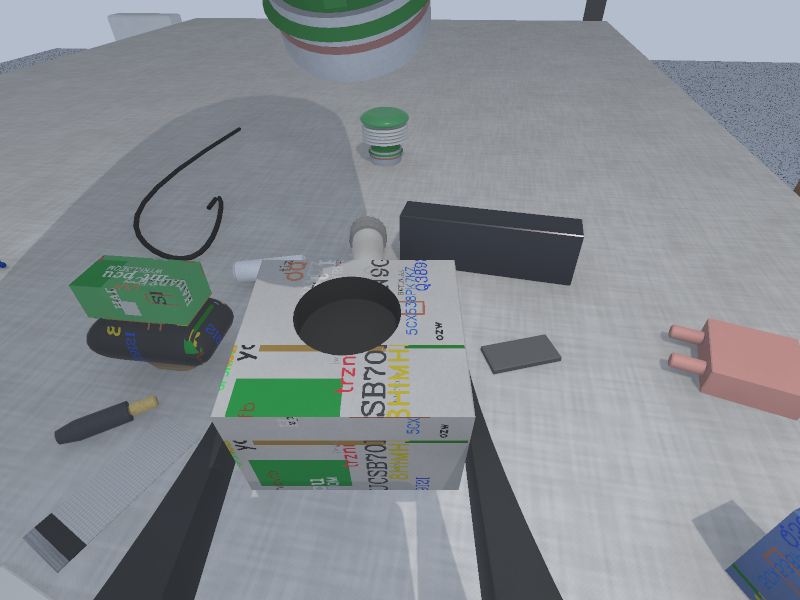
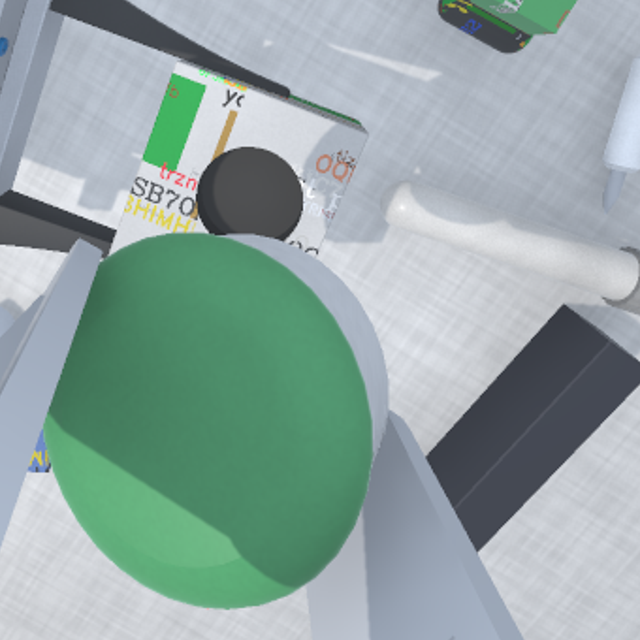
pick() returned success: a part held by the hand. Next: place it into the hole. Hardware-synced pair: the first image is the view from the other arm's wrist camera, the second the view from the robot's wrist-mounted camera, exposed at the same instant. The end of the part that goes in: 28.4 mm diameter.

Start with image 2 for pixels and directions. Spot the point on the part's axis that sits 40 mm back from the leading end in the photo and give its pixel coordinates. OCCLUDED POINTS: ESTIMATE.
(179, 419)

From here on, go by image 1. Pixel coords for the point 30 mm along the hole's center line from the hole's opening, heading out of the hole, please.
(336, 219)

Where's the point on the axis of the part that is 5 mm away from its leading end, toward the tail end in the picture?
(353, 8)

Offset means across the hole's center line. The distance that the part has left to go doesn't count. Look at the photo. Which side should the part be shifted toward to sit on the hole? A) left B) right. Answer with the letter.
A

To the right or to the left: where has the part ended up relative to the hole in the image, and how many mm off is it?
To the right, 7.9 mm

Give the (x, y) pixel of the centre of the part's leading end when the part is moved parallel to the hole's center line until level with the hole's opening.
(372, 273)

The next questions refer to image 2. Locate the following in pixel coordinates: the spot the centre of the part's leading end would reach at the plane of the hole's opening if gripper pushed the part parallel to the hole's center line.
(295, 242)

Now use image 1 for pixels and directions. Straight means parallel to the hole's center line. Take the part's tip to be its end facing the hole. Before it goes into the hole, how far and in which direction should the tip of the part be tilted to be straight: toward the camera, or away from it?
18° toward the camera

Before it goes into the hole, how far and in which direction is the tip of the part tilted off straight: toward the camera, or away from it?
18° away from the camera

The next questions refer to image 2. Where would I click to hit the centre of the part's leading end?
(286, 346)

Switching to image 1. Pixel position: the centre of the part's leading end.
(358, 34)

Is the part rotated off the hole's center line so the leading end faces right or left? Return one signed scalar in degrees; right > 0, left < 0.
8

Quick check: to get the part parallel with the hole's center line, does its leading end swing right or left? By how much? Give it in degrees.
Left, 8°

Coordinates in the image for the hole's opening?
(347, 312)

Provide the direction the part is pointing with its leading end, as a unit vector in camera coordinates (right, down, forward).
[0.10, 0.43, 0.90]

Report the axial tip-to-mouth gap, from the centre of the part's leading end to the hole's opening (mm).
62.4 mm

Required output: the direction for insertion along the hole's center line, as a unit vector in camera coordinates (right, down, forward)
[0.00, 0.71, 0.71]

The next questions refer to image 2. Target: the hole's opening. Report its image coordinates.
(249, 200)

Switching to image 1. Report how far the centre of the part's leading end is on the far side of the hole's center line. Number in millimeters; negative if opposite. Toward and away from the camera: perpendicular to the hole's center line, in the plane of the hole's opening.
14.9
